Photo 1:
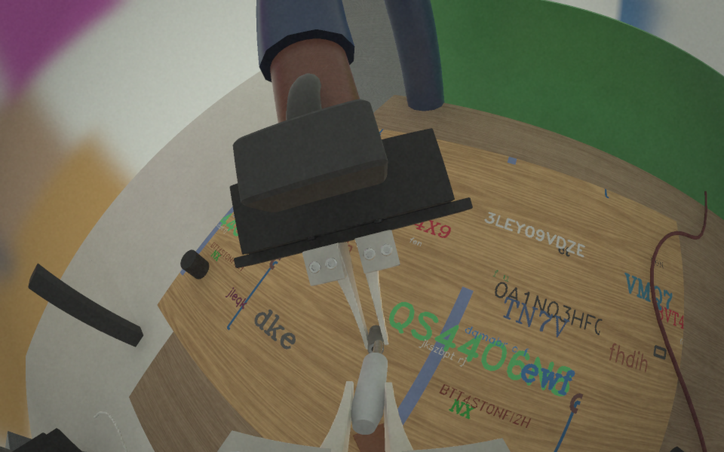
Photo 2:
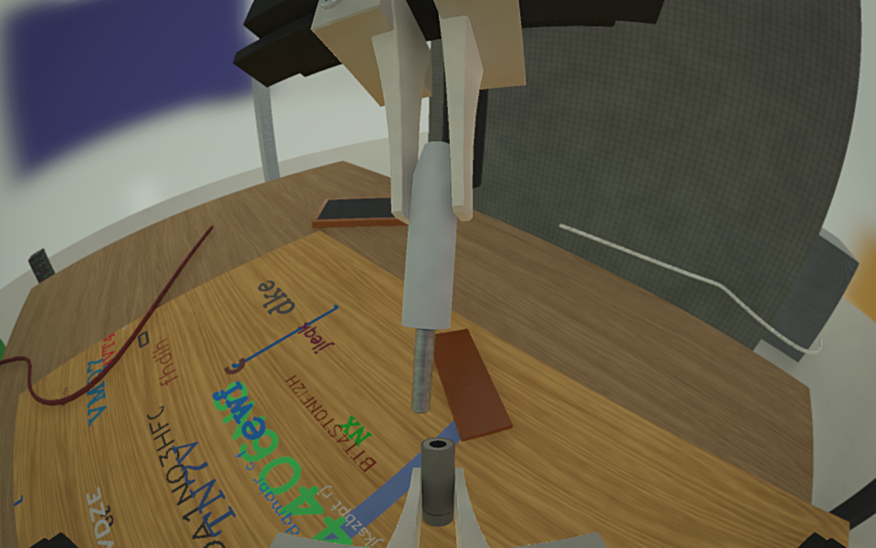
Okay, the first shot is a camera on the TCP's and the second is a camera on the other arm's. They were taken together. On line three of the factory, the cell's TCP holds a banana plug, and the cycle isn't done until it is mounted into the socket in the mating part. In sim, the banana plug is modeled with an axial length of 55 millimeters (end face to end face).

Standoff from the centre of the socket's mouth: 12 mm
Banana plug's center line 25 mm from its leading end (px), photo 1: (373, 372)

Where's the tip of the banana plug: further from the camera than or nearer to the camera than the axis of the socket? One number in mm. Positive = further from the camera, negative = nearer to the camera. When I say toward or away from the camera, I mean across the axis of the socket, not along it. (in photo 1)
-9

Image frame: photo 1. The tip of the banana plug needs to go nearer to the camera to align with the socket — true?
No
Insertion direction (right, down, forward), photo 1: [0.06, -0.02, 1.00]
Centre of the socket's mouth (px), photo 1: (375, 349)

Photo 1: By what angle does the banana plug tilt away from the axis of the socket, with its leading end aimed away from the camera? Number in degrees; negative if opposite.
-0.6
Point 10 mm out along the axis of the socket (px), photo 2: (438, 406)
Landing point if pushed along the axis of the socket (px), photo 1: (378, 332)
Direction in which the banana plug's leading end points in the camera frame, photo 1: [0.13, -0.03, 0.99]
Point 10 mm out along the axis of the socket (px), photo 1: (375, 358)
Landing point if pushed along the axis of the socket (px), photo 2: (421, 460)
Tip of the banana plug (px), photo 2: (420, 411)
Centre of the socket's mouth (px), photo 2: (438, 444)

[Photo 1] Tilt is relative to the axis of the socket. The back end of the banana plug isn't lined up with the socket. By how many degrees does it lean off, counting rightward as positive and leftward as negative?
-3.8°

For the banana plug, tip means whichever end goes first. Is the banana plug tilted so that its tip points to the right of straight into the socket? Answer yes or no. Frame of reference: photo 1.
yes
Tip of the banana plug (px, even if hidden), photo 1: (378, 343)
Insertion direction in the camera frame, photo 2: [0.00, 1.00, -0.06]
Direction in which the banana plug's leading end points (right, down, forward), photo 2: [-0.07, 1.00, -0.06]

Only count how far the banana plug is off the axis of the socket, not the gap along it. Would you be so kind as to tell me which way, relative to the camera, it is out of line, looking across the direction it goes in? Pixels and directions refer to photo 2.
Toward the camera

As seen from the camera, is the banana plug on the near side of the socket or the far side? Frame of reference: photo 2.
near

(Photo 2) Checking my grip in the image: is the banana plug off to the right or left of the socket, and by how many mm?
Left, 4 mm
